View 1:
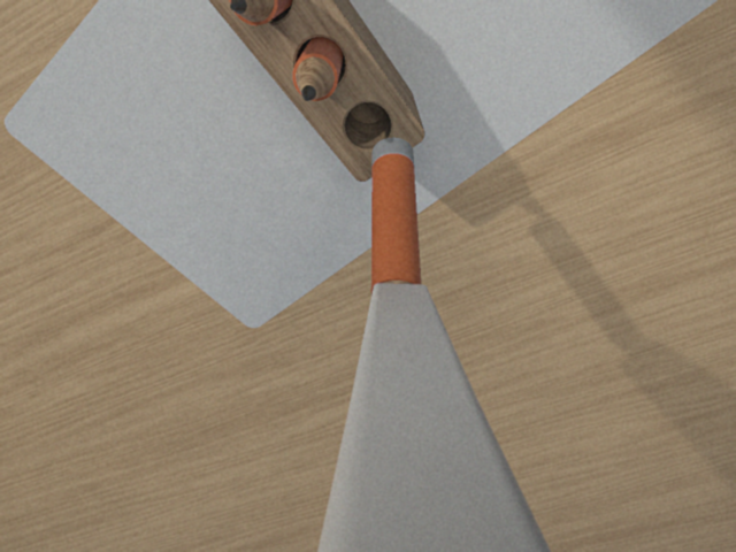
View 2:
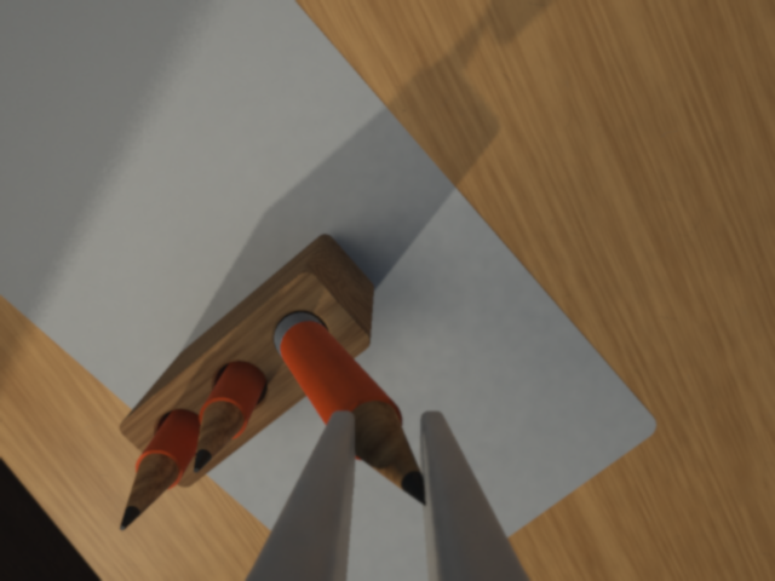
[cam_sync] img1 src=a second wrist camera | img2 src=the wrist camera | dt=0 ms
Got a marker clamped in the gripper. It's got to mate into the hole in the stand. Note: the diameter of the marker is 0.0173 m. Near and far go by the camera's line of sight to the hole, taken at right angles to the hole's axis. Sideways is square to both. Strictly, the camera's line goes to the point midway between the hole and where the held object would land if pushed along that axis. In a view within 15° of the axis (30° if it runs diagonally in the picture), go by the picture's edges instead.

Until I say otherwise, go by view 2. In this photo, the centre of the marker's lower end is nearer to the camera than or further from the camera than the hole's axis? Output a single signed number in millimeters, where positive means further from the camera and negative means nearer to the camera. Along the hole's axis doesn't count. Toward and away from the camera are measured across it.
-10.7
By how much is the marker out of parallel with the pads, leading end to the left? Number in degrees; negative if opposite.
23
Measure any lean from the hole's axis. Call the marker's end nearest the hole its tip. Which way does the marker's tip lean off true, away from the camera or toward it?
Away
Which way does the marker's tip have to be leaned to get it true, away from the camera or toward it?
Toward
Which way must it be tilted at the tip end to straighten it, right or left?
right
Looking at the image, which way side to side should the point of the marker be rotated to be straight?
Right
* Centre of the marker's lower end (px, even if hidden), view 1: (392, 152)
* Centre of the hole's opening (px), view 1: (368, 126)
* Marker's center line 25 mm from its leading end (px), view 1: (393, 196)
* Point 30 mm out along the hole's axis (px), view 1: (368, 148)
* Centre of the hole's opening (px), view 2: (301, 337)
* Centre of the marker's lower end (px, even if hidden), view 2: (298, 335)
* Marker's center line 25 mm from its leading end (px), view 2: (318, 362)
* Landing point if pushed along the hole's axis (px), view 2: (307, 311)
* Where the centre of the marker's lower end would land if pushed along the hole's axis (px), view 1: (390, 133)
